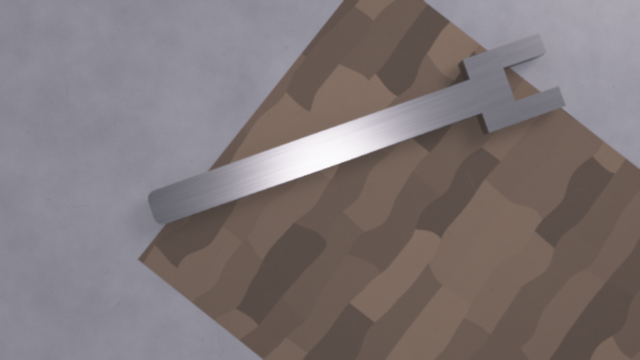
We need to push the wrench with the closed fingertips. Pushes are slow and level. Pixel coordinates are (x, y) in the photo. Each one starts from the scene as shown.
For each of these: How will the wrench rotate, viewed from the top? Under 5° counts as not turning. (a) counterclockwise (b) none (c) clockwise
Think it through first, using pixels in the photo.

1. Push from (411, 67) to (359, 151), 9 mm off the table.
Center of mass: (370, 134)
The line of the push goes through the center of mass.
That leaves almost no lever to turn it.
Answer: b

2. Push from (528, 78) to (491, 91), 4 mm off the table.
Center of mass: (370, 134)
The line of the push goes through the center of mass.
That leaves almost no lever to turn it.
Answer: b
